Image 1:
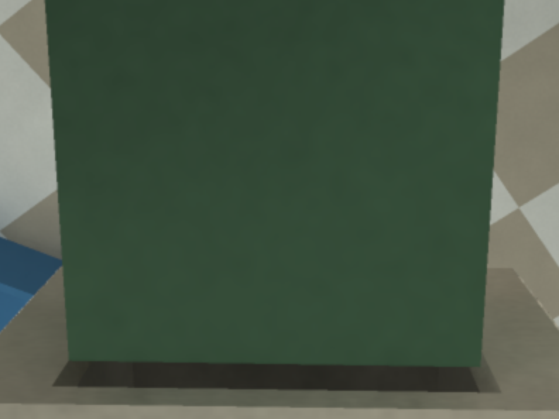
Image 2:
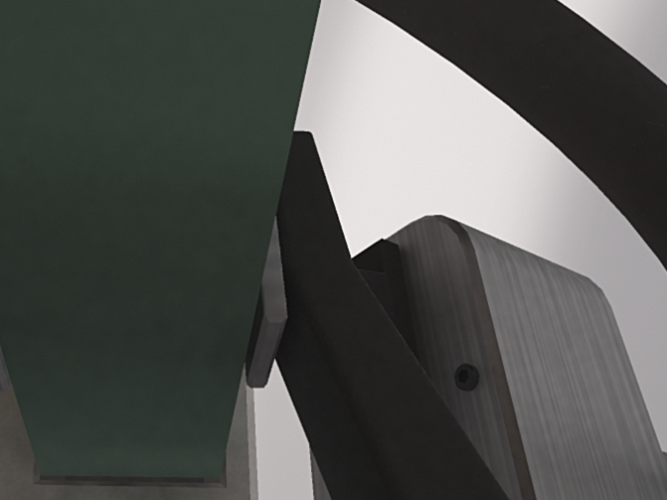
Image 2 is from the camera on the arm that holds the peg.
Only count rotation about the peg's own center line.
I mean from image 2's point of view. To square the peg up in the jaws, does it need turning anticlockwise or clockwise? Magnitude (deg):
anticlockwise, 2°
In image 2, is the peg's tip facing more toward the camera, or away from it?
away
